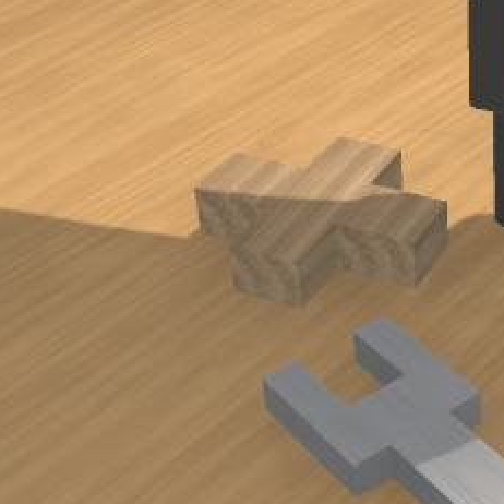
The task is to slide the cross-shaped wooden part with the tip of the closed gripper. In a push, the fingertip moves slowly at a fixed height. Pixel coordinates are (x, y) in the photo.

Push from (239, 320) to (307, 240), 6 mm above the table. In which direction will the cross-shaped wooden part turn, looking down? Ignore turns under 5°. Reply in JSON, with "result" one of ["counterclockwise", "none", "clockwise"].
{"result": "none"}
